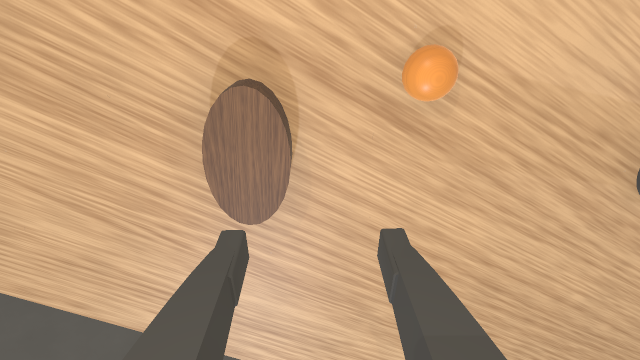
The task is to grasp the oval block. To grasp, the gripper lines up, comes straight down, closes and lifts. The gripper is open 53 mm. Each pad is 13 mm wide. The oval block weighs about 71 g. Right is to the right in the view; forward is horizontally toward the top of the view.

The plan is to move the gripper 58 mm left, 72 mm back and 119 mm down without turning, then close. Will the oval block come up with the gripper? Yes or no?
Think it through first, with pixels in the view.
Open fingertips: (215, 215) and (277, 214)
Their height above the table: 7 mm
Way in: clear.
The fingers overlap it by 15 mm from their tips.
They meet a corner or a slope.
That's too steep for friction to hold.
Answer: No

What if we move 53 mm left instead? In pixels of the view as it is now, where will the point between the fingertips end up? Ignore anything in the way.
(180, 245)

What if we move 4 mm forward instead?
(313, 235)

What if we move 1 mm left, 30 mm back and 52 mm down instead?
(312, 222)

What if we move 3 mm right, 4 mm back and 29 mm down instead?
(319, 210)

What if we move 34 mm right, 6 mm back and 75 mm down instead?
(366, 169)

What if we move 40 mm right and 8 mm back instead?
(409, 256)

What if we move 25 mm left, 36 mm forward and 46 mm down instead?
(260, 120)

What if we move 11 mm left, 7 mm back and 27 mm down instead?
(290, 216)
